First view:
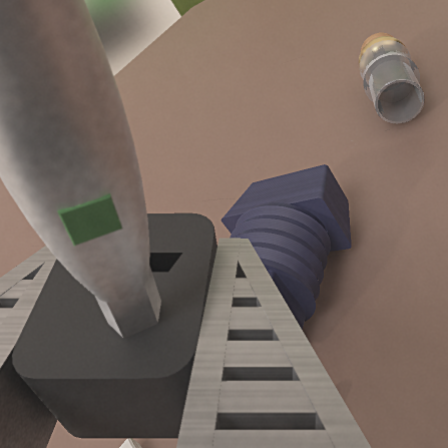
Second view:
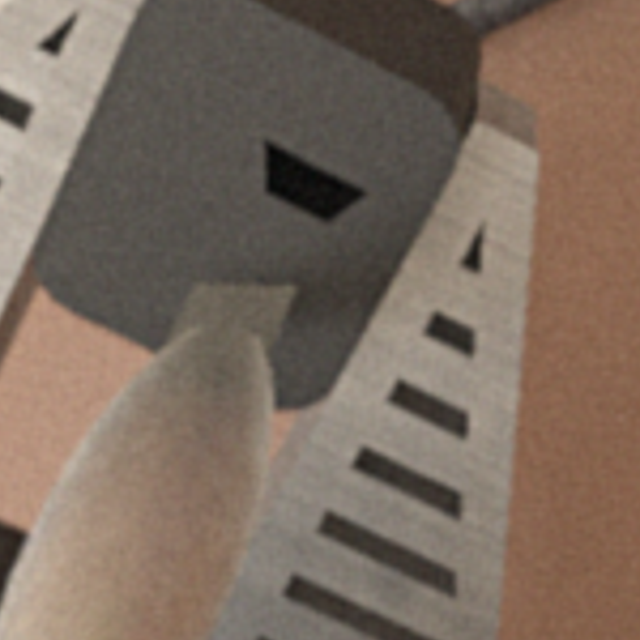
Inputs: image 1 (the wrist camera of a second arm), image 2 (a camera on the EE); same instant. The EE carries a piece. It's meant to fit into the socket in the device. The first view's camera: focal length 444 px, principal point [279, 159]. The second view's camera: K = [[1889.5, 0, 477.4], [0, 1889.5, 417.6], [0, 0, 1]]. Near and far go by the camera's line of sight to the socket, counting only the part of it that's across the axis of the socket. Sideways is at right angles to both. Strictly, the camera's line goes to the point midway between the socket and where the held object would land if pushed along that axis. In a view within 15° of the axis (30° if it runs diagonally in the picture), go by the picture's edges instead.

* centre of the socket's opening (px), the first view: [154, 262]
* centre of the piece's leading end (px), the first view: [138, 322]
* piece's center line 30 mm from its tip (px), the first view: [35, 71]
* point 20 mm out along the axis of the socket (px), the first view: [112, 127]
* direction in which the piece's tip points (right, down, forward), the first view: [0.02, 0.77, 0.64]
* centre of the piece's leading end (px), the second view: [248, 303]
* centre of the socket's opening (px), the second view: [306, 187]
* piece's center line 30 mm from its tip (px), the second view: [117, 595]
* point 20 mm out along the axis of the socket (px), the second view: [236, 346]
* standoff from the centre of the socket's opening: 0 mm
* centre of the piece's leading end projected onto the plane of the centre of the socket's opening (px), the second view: [248, 302]
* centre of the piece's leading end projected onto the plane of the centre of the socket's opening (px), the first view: [138, 322]
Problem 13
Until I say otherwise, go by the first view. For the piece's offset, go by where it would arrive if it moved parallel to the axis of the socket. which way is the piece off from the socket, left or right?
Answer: left
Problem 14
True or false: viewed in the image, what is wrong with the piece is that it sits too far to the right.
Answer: False
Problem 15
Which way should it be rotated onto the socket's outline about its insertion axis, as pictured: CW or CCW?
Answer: CW
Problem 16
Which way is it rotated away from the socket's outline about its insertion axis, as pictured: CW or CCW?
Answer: CCW
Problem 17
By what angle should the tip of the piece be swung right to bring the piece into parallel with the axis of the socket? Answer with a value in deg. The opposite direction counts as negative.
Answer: 0
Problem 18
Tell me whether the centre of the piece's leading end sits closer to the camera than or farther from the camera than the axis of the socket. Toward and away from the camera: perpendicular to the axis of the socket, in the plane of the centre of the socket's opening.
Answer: closer
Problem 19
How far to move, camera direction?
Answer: 7 mm away from the camera.
